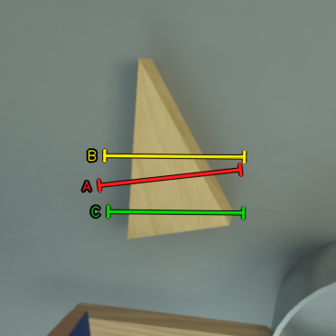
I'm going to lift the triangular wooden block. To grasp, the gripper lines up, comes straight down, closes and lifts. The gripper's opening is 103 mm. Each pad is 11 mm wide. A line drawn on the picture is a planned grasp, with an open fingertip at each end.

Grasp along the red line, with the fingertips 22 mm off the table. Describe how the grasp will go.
It's held firmly, and lifts cleanly.
